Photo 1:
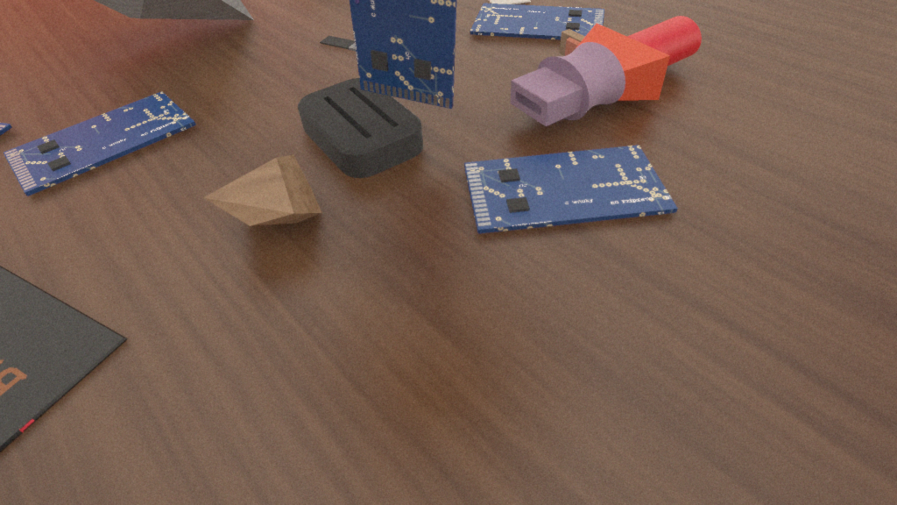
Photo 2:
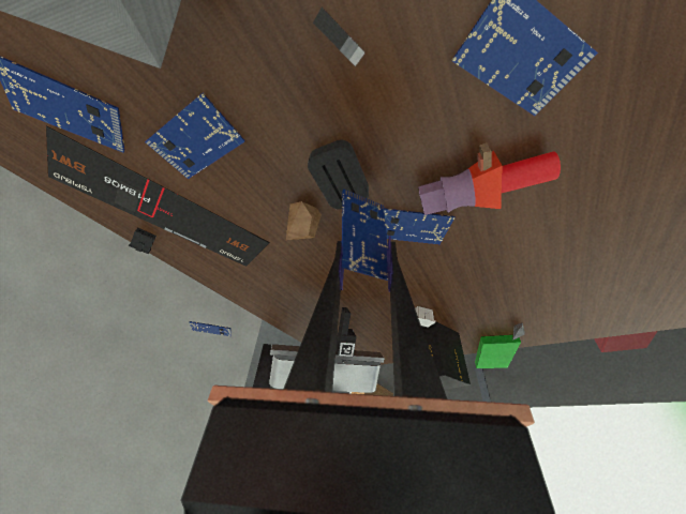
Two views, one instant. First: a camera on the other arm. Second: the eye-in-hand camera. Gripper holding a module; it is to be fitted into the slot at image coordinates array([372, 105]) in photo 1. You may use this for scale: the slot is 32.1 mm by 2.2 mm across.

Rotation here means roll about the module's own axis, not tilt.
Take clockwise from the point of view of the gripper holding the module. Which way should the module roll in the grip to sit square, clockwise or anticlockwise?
Anticlockwise
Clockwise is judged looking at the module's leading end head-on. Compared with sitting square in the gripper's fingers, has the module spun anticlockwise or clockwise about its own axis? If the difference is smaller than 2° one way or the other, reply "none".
Anticlockwise
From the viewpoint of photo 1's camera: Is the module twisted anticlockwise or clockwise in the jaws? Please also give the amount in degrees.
Clockwise, 32.1°
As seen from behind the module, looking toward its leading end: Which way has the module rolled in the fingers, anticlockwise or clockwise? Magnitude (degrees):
Clockwise, 32.1°
